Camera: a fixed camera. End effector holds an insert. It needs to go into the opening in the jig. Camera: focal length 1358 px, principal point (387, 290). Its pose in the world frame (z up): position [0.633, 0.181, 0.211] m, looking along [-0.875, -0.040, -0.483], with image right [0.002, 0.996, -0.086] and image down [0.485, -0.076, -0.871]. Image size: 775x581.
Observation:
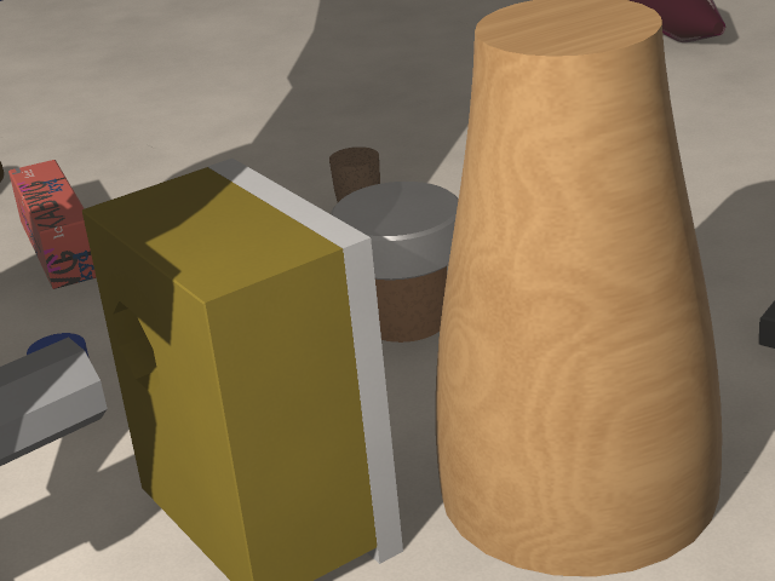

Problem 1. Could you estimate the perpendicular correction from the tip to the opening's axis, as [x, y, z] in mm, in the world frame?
[-1.5, -1.1, 1.3]
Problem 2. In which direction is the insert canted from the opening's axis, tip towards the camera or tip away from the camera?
Away
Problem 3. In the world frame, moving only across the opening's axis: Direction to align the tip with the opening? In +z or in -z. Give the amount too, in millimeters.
+z, 1 mm
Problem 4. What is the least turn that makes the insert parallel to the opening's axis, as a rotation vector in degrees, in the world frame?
[-1, -1, -3]
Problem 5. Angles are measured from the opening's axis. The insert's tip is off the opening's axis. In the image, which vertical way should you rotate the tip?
Down
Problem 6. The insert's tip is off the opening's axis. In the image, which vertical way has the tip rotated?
Up
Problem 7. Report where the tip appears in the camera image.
(84, 378)
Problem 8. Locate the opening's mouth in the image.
(135, 348)
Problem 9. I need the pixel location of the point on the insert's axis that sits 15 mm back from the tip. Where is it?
(23, 406)
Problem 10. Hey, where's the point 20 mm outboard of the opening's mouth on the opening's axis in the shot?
(54, 380)
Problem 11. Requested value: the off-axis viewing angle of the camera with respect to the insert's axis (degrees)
73°
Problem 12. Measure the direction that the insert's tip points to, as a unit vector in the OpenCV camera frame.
[0.78, -0.37, 0.50]
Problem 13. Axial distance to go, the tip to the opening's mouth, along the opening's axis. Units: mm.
14 mm
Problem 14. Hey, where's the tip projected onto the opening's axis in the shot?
(80, 370)
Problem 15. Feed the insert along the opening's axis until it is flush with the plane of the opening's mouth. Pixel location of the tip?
(140, 355)
